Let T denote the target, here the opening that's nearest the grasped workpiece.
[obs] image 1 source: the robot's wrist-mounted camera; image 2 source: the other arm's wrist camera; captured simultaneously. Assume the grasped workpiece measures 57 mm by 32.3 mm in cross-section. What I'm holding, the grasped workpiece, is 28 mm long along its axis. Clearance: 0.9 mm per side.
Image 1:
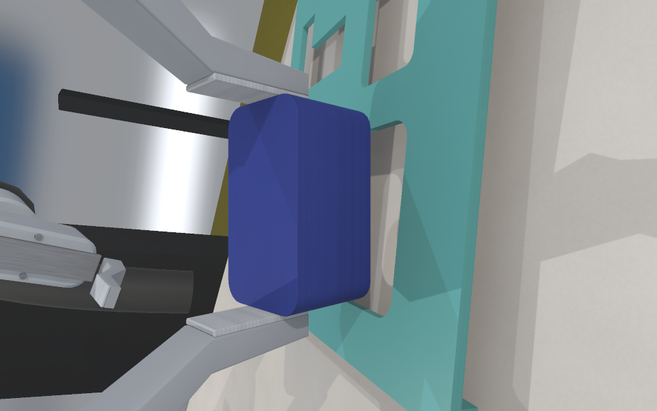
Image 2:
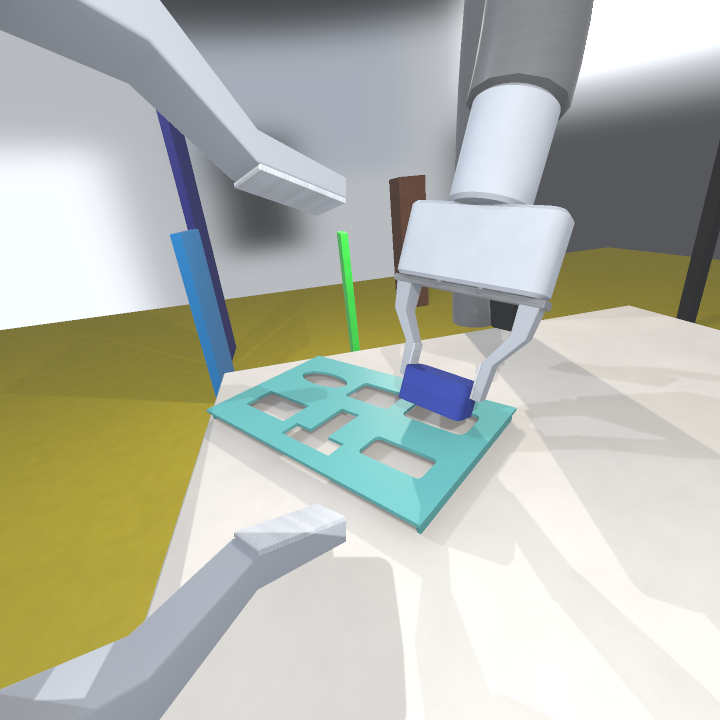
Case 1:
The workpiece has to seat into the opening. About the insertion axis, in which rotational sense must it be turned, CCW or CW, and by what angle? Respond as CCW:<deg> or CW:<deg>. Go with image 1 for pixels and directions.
CW:2

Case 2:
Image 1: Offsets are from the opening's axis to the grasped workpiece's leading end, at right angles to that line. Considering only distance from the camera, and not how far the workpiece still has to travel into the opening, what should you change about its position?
Move it closer to the camera

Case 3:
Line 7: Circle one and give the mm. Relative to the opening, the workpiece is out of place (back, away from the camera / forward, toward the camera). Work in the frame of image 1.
Back, away from the camera, 6 mm

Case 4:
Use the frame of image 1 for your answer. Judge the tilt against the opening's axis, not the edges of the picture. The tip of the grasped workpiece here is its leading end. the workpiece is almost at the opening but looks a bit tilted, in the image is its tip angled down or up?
its tip is angled up.

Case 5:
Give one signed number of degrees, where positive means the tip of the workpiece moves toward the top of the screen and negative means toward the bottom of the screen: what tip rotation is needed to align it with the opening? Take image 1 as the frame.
-5

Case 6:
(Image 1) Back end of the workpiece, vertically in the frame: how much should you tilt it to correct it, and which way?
5°, up

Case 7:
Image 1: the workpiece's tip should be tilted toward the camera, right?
yes

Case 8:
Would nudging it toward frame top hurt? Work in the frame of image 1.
Yes

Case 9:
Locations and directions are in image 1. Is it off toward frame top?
Yes
